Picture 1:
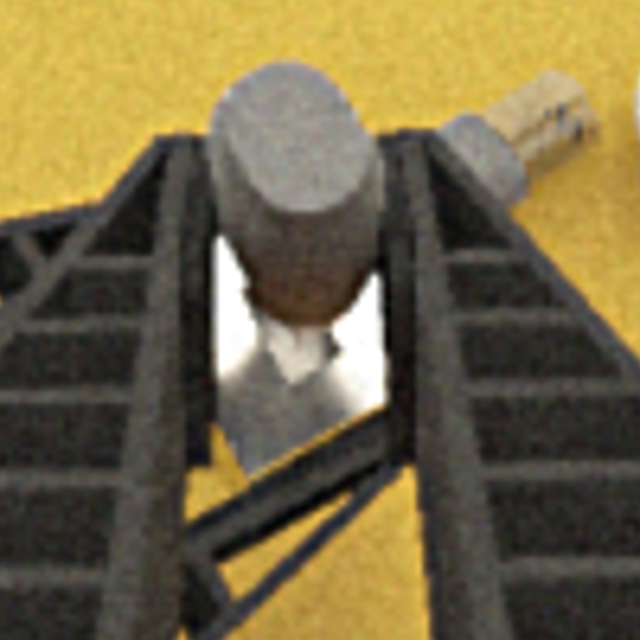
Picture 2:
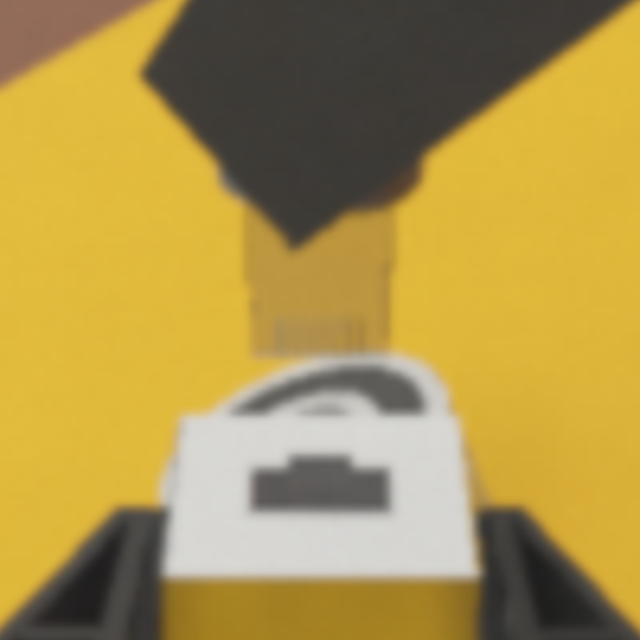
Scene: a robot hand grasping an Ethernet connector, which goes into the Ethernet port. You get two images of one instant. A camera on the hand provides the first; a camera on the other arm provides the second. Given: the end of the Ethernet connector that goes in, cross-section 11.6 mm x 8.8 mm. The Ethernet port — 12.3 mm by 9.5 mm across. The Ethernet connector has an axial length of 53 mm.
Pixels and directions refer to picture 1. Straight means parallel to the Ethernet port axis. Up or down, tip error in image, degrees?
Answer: Up 2.3°
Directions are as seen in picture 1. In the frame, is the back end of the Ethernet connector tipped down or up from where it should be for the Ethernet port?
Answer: down
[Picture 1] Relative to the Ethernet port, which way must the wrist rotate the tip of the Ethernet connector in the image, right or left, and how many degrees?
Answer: Left, 3.8 degrees
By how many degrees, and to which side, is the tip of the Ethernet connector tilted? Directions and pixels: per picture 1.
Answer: 3.8° to the right
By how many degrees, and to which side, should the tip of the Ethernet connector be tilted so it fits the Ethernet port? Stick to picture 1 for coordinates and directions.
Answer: 3.8° to the left
